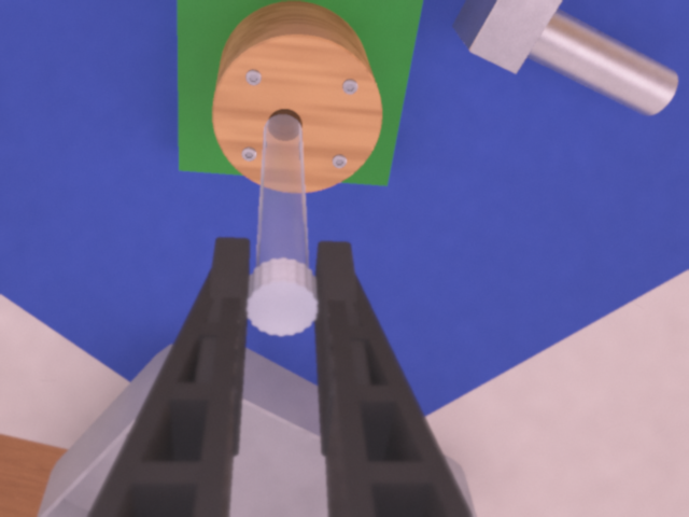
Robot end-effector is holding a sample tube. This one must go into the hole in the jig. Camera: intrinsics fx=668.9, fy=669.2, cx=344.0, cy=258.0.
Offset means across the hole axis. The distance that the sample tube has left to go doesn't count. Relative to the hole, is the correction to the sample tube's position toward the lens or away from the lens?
Away from the lens
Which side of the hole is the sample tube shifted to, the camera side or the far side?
The camera side, 12.2 mm.
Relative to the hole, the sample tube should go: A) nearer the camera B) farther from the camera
B
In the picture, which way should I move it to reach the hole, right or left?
right
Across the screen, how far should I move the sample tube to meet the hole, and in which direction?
0.7 mm to the right
